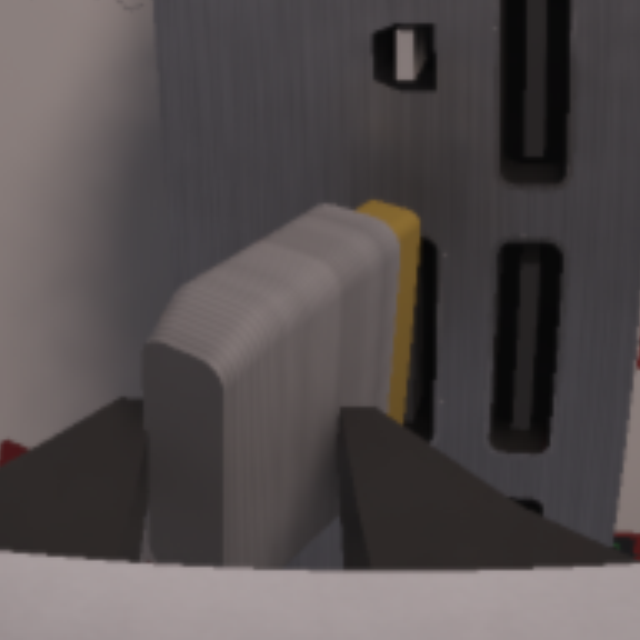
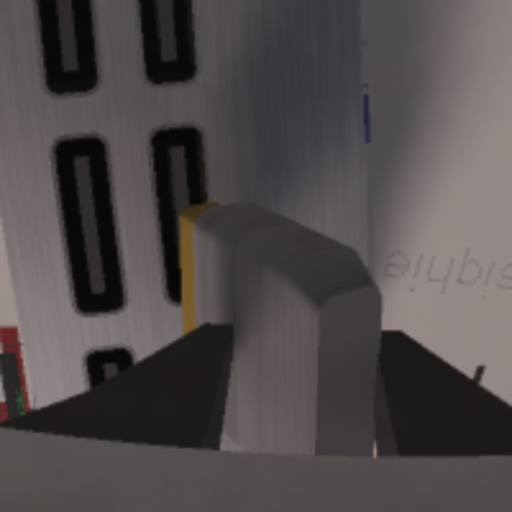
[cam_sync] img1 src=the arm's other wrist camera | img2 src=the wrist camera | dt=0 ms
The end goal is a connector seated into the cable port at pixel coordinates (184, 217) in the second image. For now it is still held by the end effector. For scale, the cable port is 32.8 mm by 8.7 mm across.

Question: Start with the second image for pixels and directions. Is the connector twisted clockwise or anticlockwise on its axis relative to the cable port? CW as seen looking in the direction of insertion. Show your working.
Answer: Across its leading end, its midline runs from [200, 203] to [204, 378]
Matched to the cable port, that would run from [193, 205] to [211, 376]
So it's rolled about 5° clockwise
So: clockwise
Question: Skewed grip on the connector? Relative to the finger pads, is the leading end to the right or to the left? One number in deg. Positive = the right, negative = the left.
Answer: -36
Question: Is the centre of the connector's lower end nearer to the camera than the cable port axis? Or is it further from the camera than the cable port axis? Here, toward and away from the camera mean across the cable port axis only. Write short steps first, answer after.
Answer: The second image: leading end at [202, 295], cable port at [184, 217]
The first image: leading end at [385, 320], cable port at [405, 345]
Let g be the gap along the axis, d the offset away from the second image's camera, and s the offset to the right in the second image
s ≈ -1.4 mm
In the second image it looks 13.2 mm out along the axis: 0.38 g + 0.92 d + 0.01 s = 13.2
In the first image it looks -2.2 mm out along the axis: 0.49 g - 0.76 d + 0.42 s = -2.2
Solving: g = 11.6 mm, d = 9.6 mm
So: further
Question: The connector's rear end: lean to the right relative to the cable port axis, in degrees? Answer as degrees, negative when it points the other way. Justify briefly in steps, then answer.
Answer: Leading end at [202, 295]
30 mm back along its center line: [307, 367]
If it were straight, that would be at [236, 390]
The difference has a component of 75.7 px to the right
At about 7.3 px/mm, that's 75.7 / 7.3 = 10.4 mm
Its rear end leans asin(10.4 / 30) = 20° that way, so its leading end points to the left
So: +20
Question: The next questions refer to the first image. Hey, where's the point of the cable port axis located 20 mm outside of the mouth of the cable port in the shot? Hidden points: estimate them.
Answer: [378, 421]
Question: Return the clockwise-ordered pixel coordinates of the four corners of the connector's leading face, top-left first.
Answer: [365, 196], [422, 212], [402, 434], [351, 413]
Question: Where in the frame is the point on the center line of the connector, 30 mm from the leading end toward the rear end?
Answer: [239, 434]
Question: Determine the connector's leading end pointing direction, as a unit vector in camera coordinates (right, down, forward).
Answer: [0.62, -0.22, 0.75]
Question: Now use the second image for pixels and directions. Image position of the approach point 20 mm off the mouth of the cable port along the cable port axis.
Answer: [200, 264]
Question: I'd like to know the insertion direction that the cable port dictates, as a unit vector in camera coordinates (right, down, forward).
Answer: [-0.23, -0.18, 0.96]
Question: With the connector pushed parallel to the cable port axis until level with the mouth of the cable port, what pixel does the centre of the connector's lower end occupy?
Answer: [192, 267]
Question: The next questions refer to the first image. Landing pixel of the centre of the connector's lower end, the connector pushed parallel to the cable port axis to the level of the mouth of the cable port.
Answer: [400, 282]
